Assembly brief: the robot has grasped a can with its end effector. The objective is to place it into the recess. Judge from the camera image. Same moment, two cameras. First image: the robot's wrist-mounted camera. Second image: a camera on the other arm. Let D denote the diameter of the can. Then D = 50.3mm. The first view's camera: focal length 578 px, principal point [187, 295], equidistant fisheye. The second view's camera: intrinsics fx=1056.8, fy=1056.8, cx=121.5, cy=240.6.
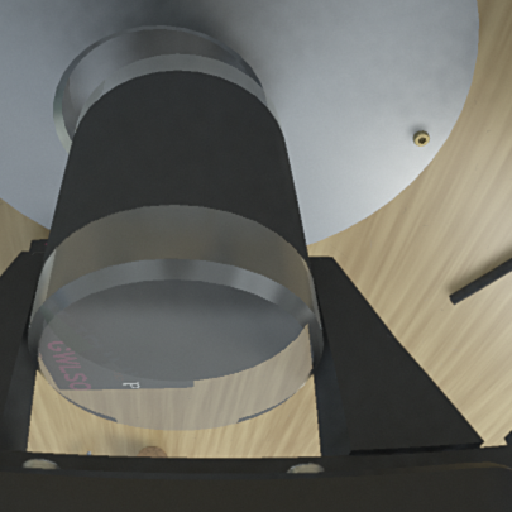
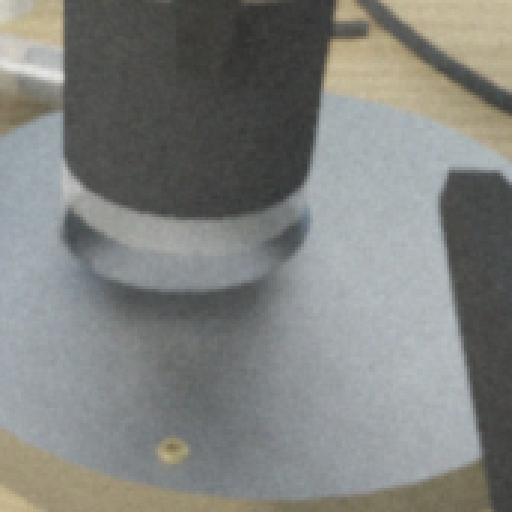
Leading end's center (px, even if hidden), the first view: [179, 141]
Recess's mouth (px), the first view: [159, 120]
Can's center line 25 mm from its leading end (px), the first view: [177, 209]
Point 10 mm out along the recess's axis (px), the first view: [158, 144]
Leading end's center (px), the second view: [182, 190]
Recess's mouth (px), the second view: [181, 212]
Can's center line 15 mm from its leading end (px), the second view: [188, 127]
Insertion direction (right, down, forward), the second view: [0.02, 0.82, 0.58]
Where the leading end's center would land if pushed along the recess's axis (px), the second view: [182, 225]
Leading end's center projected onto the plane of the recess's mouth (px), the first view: [179, 120]
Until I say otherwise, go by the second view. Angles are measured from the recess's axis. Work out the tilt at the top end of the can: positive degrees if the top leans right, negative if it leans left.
+3°
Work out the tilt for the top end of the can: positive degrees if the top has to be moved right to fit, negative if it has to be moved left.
-3°
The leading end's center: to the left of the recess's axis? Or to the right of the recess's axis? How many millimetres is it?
0.2 mm right
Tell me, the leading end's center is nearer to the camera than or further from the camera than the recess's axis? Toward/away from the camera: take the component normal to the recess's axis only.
Nearer
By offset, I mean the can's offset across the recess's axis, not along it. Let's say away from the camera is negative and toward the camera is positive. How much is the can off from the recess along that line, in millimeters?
+5.1 mm
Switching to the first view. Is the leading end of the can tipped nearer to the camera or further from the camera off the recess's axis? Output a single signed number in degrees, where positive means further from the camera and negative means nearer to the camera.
3
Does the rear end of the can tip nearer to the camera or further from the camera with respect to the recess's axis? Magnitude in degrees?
3° nearer
